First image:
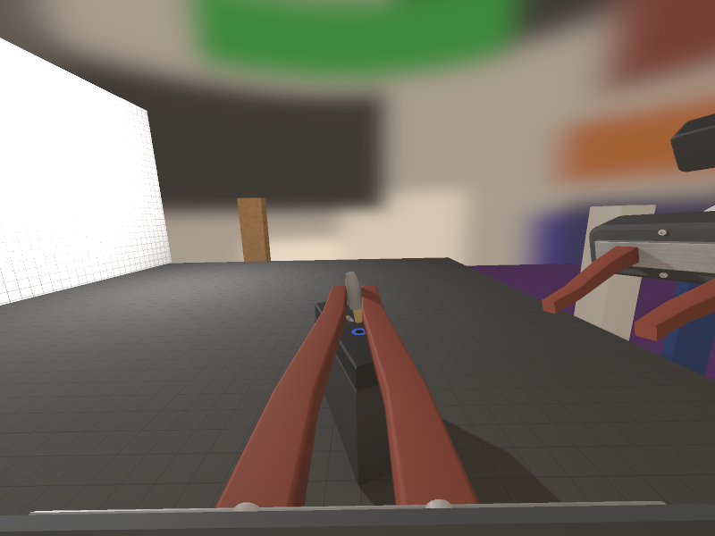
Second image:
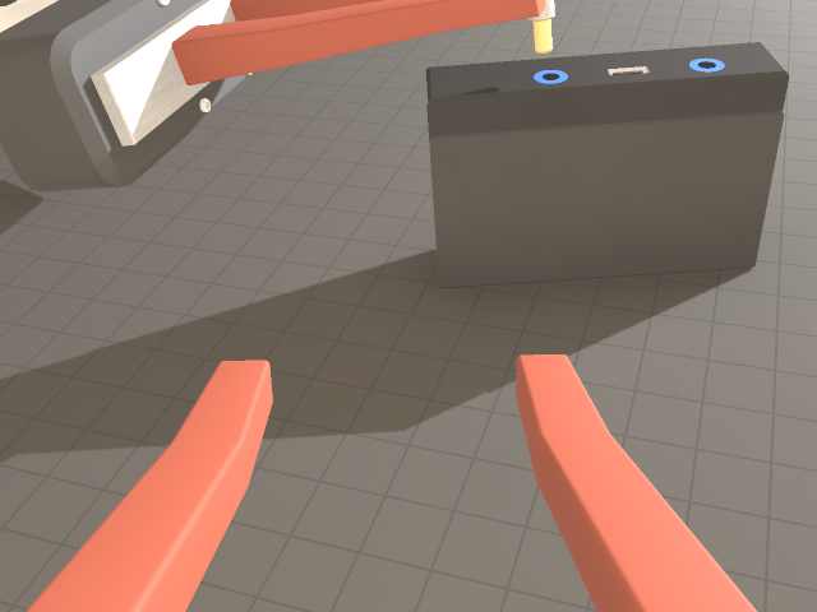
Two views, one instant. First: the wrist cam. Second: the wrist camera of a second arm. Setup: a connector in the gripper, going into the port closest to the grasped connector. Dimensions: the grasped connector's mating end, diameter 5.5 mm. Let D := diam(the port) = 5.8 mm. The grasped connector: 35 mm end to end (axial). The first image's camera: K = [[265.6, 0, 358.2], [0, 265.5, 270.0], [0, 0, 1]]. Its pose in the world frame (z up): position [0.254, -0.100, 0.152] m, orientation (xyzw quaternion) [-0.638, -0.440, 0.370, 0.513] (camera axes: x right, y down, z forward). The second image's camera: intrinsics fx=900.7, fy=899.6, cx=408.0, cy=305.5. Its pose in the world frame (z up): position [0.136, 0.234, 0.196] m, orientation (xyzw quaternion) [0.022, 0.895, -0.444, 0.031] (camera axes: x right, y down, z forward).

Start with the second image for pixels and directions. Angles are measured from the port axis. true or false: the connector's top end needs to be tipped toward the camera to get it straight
true

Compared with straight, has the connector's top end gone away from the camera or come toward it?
Away

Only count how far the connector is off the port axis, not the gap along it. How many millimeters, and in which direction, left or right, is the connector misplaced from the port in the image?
2.3 mm, left

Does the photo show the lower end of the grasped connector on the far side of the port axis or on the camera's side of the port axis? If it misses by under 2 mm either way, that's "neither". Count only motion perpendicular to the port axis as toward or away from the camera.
neither

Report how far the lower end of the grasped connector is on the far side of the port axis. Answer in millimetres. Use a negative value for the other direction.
0.4
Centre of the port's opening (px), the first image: (359, 331)
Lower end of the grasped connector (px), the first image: (359, 321)
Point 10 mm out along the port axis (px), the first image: (359, 317)
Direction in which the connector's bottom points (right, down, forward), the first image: [0.17, 0.93, 0.32]
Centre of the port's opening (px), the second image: (550, 76)
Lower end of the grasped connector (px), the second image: (544, 52)
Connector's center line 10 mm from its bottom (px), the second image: (541, 20)
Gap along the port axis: 8.2 mm
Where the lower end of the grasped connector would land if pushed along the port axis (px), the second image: (543, 76)
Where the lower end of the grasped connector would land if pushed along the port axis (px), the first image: (359, 333)
